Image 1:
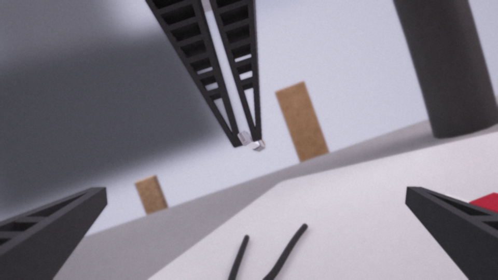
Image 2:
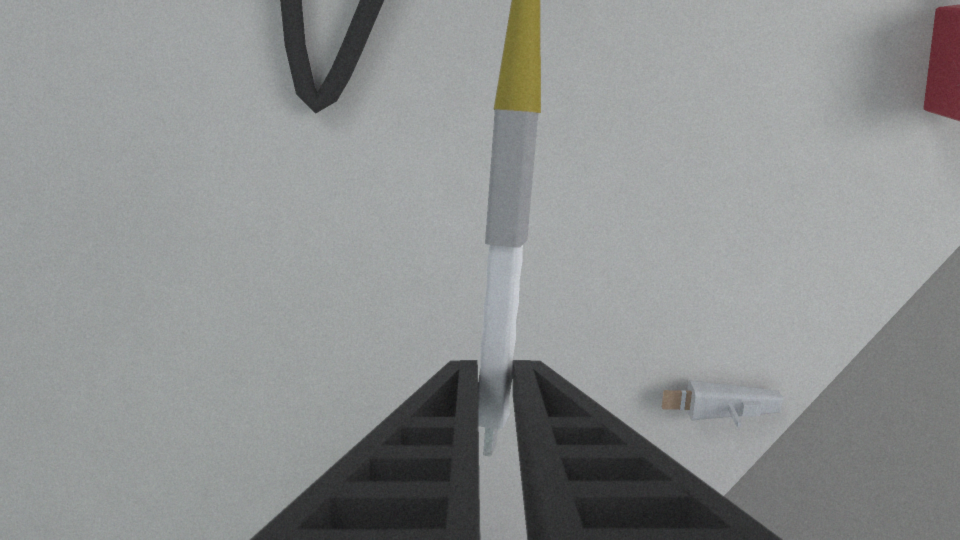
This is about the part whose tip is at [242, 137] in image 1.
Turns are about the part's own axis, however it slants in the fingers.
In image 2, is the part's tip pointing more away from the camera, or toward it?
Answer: Away
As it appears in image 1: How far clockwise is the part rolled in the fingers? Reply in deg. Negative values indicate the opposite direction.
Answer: -13
